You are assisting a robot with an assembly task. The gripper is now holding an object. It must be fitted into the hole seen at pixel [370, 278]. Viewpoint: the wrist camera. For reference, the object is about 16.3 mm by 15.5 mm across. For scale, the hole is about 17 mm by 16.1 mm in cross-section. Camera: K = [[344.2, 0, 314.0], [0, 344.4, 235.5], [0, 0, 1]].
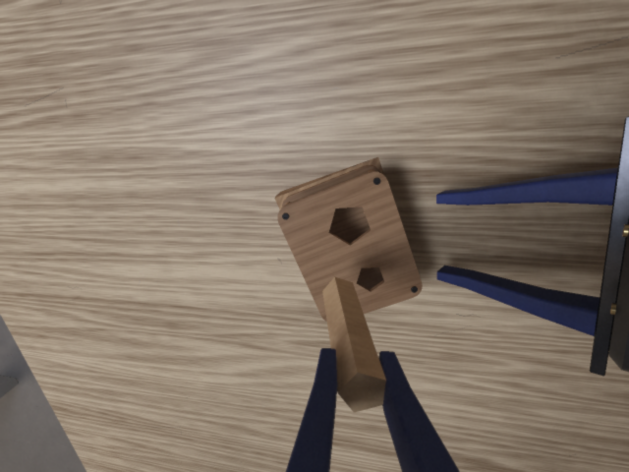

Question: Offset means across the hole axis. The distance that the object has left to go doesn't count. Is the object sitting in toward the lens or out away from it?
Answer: in

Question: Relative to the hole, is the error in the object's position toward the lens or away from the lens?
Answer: Toward the lens

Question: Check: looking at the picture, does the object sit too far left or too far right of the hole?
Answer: Too far left

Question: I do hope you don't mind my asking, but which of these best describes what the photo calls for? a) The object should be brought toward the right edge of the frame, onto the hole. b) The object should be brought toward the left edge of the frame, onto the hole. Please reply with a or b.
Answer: a

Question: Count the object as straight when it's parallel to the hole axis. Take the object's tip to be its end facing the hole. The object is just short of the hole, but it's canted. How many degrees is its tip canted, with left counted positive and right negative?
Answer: +4°

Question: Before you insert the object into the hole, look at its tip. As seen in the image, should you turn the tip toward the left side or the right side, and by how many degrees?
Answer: The right side, 4 degrees

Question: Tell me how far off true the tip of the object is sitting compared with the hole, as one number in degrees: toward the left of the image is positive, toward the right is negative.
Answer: 4°

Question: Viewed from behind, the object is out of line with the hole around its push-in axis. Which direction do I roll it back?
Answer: Counterclockwise

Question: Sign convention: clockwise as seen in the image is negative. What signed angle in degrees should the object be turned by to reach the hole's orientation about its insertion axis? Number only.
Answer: 24

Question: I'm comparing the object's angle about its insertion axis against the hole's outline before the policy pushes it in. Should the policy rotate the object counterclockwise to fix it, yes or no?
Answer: Yes.
